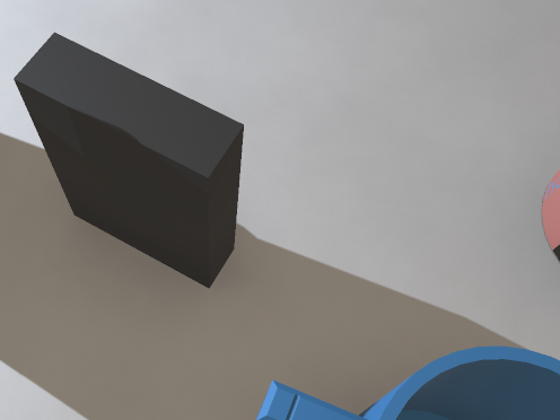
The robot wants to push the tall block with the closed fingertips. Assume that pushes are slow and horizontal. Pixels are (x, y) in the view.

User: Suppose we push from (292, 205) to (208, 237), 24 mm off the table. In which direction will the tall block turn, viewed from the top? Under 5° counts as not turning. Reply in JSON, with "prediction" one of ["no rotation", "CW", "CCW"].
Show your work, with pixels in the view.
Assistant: In the view, it goes mostly left.
The center of mass is at (142, 178). Projected to the push's height, it's at (147, 204).
The push's line passes below the center of mass.
Pushing left, below the center of mass, turns it clockwise.
Answer: {"prediction": "CW"}
